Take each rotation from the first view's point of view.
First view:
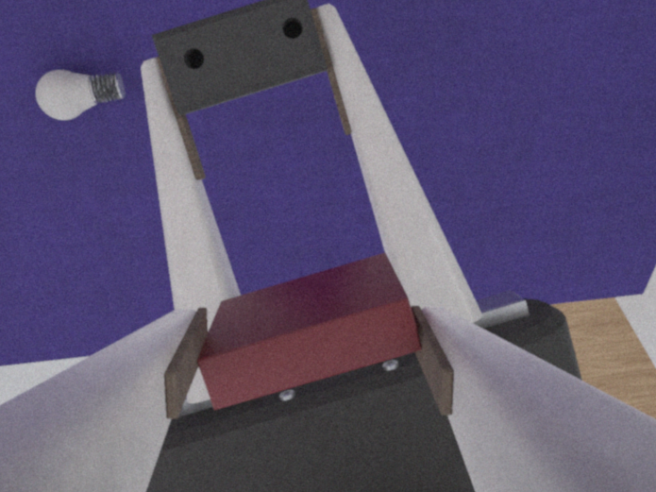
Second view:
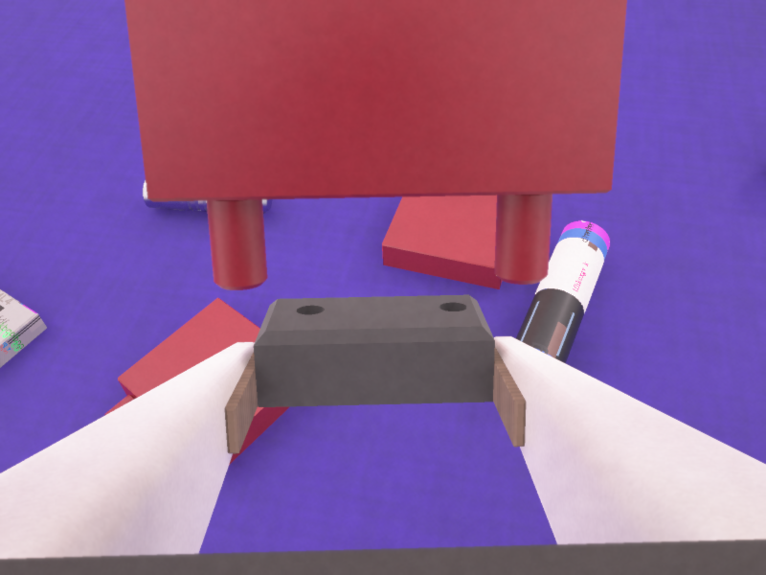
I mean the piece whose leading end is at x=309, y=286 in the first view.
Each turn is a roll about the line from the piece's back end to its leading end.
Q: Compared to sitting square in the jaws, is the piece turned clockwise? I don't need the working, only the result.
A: no
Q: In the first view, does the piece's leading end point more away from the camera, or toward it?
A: away
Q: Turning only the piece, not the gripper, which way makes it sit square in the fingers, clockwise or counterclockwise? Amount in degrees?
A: 16° clockwise
